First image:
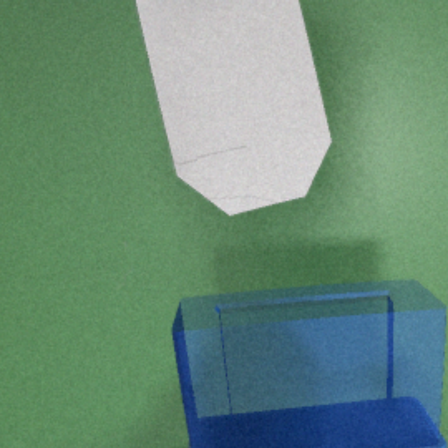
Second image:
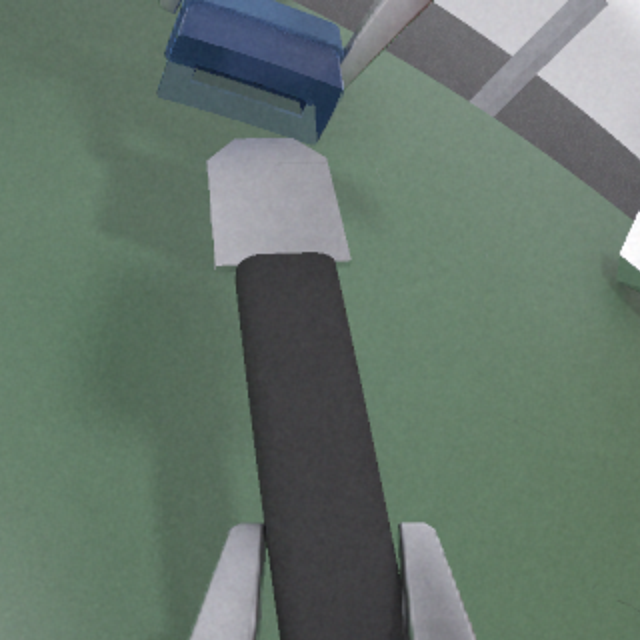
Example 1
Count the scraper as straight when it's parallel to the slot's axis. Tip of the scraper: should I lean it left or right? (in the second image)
Right.
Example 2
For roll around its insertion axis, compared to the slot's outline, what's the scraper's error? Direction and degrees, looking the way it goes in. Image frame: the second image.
Counterclockwise 18°
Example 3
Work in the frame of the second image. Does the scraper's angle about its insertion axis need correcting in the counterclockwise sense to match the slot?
No.
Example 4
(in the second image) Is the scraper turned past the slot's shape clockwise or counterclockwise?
counterclockwise
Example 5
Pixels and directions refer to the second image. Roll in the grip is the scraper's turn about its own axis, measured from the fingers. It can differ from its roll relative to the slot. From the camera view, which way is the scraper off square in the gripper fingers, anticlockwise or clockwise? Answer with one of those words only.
clockwise
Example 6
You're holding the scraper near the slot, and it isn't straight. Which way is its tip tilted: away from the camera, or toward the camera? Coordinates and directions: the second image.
toward
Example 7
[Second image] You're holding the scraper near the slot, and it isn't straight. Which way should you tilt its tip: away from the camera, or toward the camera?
away
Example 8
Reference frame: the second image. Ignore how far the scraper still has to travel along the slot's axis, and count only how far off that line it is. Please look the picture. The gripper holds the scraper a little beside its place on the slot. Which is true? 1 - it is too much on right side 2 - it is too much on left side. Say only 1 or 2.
1
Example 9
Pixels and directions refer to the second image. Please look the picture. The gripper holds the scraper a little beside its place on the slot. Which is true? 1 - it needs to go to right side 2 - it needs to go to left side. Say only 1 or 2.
2
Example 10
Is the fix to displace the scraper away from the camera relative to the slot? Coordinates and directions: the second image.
No
